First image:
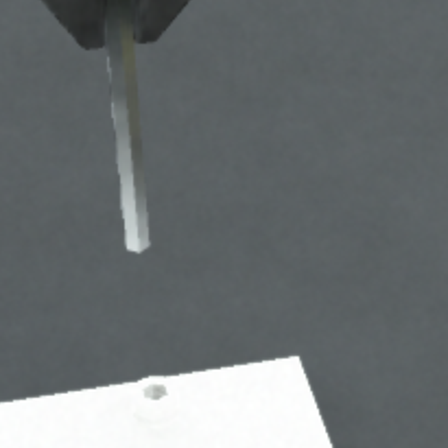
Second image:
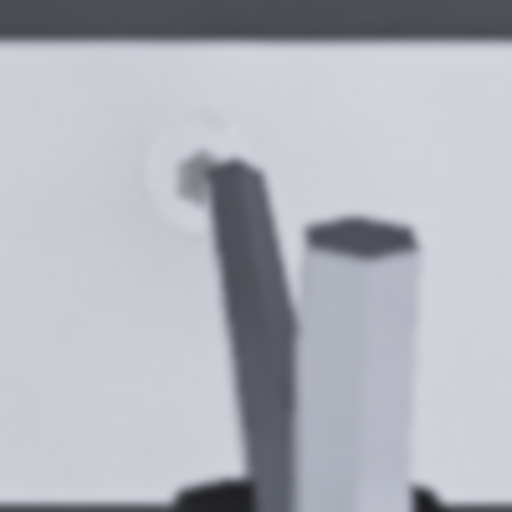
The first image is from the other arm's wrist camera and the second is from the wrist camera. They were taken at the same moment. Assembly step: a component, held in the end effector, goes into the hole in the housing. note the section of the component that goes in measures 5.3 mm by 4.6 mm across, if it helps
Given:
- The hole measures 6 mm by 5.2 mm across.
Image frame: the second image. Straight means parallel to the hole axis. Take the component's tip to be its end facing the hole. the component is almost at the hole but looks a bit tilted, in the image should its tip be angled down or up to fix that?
its tip should be angled down.

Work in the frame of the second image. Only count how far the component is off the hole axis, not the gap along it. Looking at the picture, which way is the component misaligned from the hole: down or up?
Up

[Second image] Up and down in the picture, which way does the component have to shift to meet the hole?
Down
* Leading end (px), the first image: (137, 243)
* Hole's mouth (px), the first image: (154, 391)
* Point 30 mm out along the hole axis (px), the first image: (144, 281)
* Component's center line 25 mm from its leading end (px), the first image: (129, 157)
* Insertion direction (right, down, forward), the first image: [-0.02, 0.73, 0.69]
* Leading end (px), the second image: (234, 186)
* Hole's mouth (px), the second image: (204, 179)
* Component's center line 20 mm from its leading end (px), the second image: (253, 292)
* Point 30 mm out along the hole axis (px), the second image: (230, 225)
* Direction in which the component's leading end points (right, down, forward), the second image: [0.02, -0.30, 0.95]
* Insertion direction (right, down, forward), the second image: [0.00, -0.06, 1.00]
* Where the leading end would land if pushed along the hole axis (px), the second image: (201, 136)
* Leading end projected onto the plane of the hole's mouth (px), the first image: (150, 380)

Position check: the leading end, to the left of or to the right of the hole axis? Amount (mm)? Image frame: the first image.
0.7 mm left

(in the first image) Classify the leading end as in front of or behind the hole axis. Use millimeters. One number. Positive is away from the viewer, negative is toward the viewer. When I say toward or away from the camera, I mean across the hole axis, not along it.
3.9

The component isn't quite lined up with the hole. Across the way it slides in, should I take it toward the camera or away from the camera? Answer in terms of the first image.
toward
